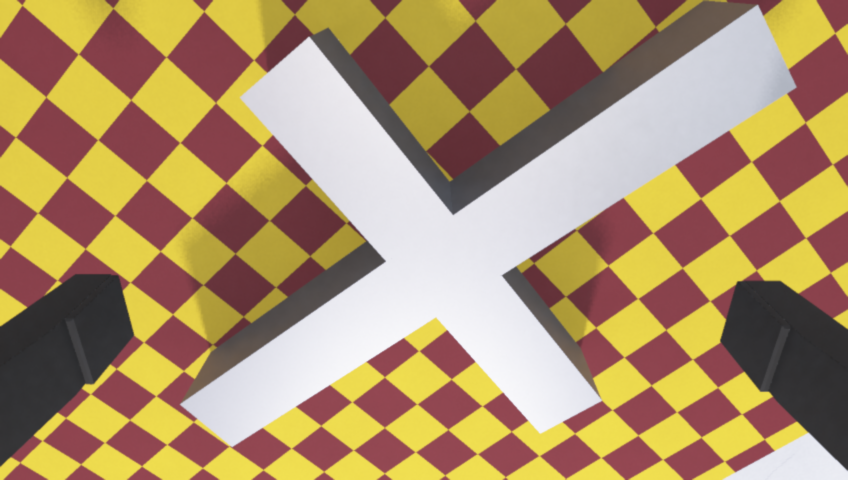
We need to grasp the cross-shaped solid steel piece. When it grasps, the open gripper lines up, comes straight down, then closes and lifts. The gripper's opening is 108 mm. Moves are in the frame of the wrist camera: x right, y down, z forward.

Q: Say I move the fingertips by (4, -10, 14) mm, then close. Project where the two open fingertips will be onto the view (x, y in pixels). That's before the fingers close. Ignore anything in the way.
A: (183, 251) and (708, 255)

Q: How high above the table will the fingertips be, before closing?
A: 12 mm

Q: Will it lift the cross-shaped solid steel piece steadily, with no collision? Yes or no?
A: Yes

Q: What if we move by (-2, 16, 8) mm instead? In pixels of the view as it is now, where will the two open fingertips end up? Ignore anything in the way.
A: (140, 380) and (697, 386)

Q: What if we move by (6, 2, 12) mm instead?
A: (186, 307) and (723, 312)

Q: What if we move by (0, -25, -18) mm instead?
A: (62, 153) and (794, 159)
